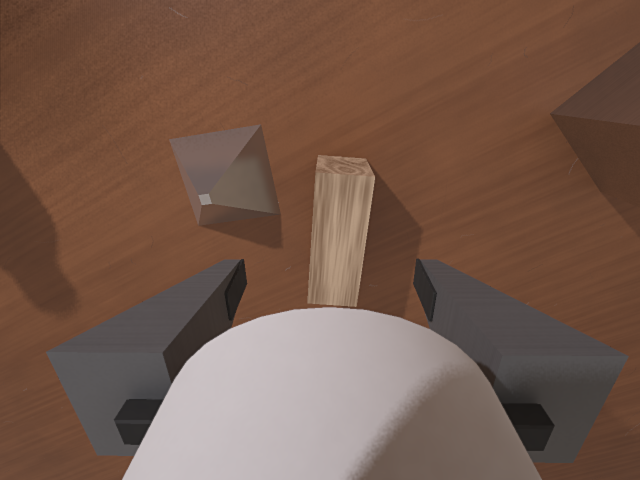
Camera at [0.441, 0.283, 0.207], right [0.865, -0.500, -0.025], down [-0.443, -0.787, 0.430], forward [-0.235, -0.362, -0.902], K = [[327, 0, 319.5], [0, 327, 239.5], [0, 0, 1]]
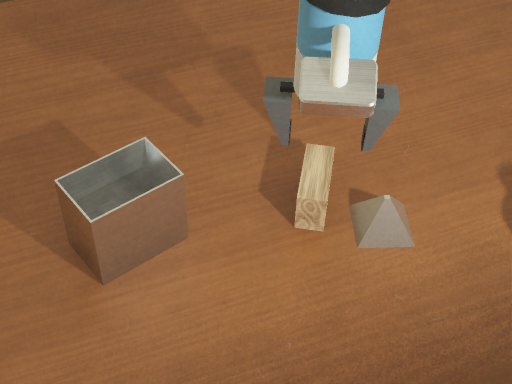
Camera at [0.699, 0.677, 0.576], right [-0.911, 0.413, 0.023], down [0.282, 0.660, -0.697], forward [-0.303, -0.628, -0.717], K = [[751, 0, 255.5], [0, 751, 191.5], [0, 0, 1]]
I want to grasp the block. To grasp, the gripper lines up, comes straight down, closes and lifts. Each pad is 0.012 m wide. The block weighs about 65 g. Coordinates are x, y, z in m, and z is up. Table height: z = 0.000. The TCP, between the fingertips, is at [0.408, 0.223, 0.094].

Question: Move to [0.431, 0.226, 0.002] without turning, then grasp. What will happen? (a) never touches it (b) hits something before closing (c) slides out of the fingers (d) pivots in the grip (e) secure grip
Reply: e

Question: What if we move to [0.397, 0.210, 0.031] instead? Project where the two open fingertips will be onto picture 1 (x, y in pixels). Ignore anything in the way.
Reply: [266, 241] and [380, 240]

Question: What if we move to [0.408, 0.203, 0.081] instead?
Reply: [277, 288] and [424, 288]

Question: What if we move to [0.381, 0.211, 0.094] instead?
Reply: [212, 317] and [367, 318]

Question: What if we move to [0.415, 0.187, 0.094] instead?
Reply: [306, 326] and [462, 326]

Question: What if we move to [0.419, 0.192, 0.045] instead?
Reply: [312, 259] and [433, 259]

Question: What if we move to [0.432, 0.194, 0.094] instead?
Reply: [330, 298] and [494, 299]

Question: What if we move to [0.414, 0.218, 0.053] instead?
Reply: [279, 233] and [411, 232]

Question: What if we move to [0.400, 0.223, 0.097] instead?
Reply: [226, 285] and [396, 285]
